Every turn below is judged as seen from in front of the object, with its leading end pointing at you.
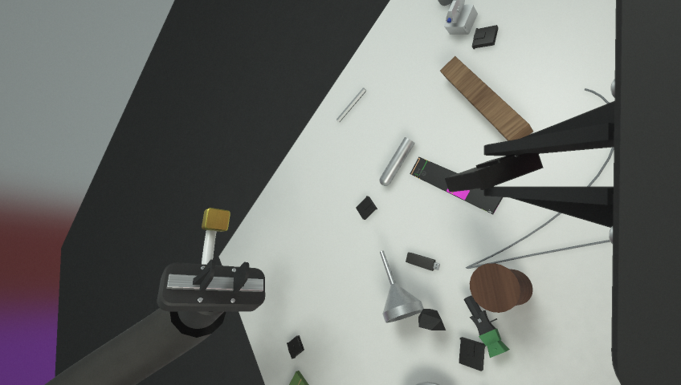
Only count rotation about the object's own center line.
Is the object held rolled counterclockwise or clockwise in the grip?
clockwise

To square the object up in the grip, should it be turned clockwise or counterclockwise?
counterclockwise
